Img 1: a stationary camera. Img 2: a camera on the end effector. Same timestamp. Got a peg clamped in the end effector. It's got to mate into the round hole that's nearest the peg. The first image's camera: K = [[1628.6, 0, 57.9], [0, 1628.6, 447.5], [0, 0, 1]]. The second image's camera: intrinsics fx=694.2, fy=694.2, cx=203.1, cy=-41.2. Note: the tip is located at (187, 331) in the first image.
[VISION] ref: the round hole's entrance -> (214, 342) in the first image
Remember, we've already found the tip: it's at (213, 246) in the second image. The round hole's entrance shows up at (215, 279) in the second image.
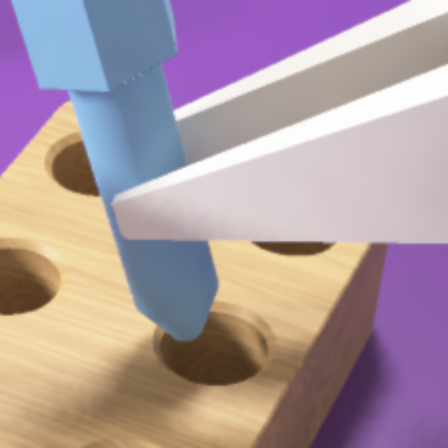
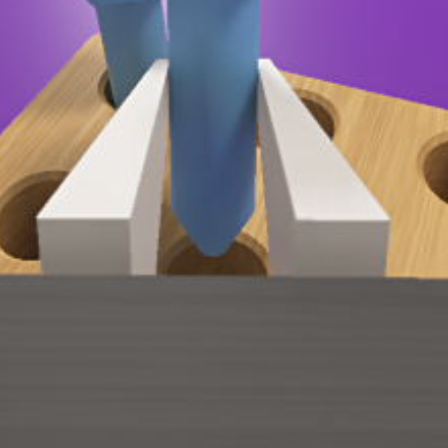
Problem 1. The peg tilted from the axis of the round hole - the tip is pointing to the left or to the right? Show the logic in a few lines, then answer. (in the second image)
Tip at (213, 246)
50 mm back along its center line: (213, 54)
If it were straight, that would be at (193, 90)
The difference has a component of 24.7 px to the right
At about 4.76 px/mm, that's 24.7 / 4.76 = 5.2 mm
Its back end leans asin(5.2 / 50) = 6° that way, so its tip points to the left
So: Left

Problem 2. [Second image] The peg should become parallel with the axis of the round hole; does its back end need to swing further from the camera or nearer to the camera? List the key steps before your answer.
If it were straight, the peg would be seen about 36° from end-on
It's seen about 51° from end-on
Its back end leans 51 - 36 = 15° further from the camera, so its tip points nearer to the camera
So: Nearer

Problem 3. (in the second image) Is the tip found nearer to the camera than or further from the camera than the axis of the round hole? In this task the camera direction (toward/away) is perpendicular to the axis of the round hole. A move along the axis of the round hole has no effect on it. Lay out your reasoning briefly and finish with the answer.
The second image: tip at (213, 246), round hole at (215, 279)
The first image: tip at (187, 331), round hole at (214, 342)
Let g be the gap along the axis, d the offset away from the second image's camera, and s the offset to the right in the second image
s ≈ 0.4 mm
In the second image it looks 7.2 mm out along the axis: 0.55 g + 0.83 d = 7.2
In the first image it looks 2.0 mm out along the axis: 0.73 g - 0.13 d + 0.67 s = 2.0
Solving: g = 3.5 mm, d = 6.4 mm
So: Further
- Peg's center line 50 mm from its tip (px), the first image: (135, 150)
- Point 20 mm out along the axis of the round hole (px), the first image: (219, 276)
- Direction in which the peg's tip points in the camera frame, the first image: [0.27, 0.72, 0.64]
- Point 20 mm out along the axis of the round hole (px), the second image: (208, 224)
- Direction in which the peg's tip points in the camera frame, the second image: [0.00, 0.96, 0.29]
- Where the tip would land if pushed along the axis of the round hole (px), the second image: (214, 255)
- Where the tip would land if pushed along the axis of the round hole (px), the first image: (187, 342)

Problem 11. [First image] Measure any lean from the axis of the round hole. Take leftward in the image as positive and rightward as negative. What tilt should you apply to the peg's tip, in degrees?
16°
